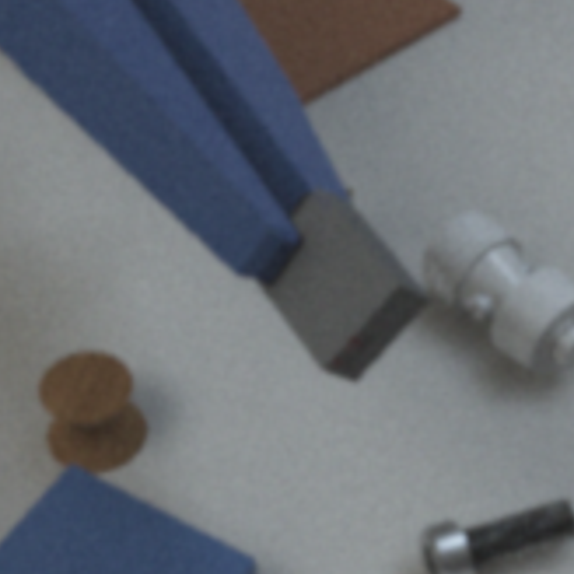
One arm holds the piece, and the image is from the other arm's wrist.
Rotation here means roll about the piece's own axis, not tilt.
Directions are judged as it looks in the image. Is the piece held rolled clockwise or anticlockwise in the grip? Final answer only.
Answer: Clockwise
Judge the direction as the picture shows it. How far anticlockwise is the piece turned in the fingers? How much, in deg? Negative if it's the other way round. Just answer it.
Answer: -8.7
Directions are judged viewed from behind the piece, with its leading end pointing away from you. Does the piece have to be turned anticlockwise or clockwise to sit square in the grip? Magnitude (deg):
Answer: 8.7° clockwise
